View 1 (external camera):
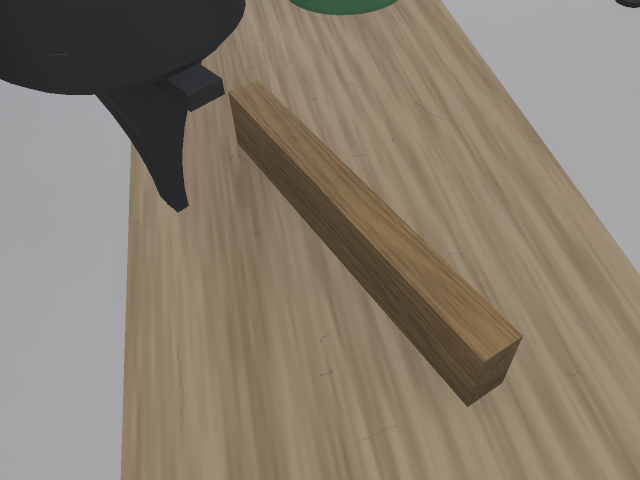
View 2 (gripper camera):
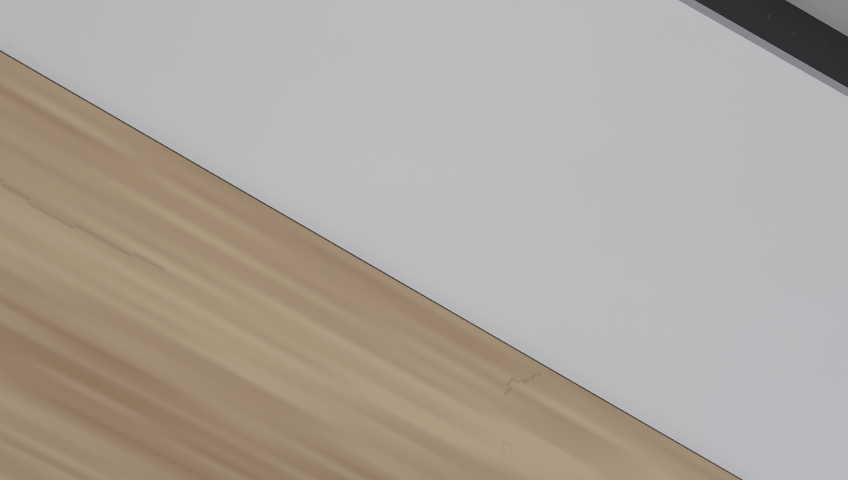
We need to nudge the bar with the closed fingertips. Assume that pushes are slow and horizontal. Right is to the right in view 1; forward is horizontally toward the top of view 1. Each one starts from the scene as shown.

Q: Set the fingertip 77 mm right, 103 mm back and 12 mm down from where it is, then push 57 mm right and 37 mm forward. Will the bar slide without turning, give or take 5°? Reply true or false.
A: false

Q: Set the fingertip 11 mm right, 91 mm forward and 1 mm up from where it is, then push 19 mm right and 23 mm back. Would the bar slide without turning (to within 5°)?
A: Yes

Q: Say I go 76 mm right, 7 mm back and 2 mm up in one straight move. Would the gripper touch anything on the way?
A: Yes.
